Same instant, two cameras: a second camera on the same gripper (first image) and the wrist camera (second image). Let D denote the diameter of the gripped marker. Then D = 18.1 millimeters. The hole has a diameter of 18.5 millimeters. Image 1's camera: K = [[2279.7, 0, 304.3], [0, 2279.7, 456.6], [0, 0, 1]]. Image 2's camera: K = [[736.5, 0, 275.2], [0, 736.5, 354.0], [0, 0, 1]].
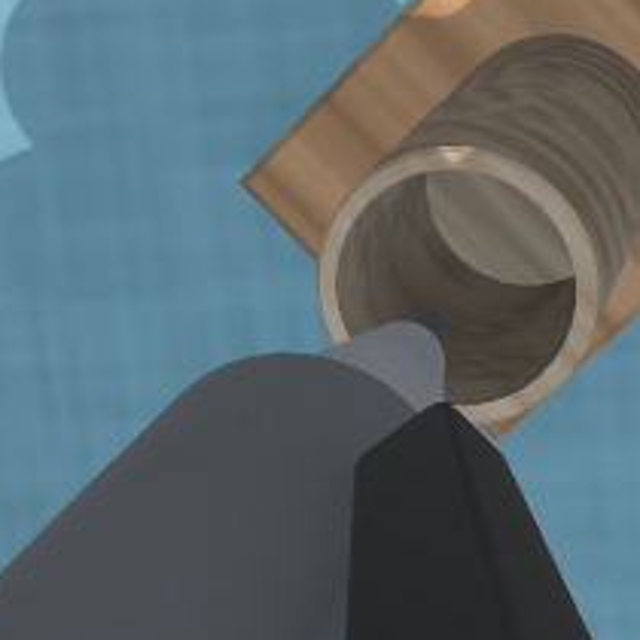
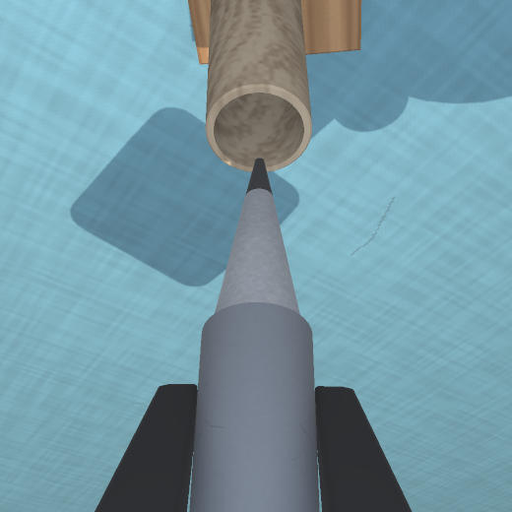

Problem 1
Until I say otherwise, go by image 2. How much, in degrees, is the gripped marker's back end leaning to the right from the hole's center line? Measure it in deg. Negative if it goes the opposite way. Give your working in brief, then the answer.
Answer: Leading end at [259, 161]
50 mm back along its center line: [256, 372]
If it were straight, that would be at [264, 370]
The difference has a component of 8.1 px to the left
At about 6.36 px/mm, that's 8.1 / 6.36 = 1.3 mm
Its back end leans asin(1.3 / 50) = 1° that way, so its leading end points to the right
So: -1
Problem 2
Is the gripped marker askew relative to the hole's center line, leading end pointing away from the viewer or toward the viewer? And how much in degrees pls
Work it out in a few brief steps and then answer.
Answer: If it were straight, the gripped marker would be seen about 40° from end-on
It's seen about 40° from end-on
Its back end leans 40 - 40 = 0°
So: 0°
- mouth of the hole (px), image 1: [454, 289]
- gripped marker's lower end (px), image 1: [432, 321]
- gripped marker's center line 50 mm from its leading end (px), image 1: [265, 555]
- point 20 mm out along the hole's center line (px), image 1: [402, 364]
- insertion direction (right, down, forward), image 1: [0.24, -0.32, 0.92]
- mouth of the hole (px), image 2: [258, 132]
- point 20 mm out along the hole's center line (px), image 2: [260, 199]
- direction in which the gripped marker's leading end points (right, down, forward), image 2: [0.00, -0.82, 0.58]
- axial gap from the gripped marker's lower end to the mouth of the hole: 9.1 mm
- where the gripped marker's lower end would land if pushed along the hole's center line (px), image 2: [258, 132]
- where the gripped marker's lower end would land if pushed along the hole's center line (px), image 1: [454, 289]
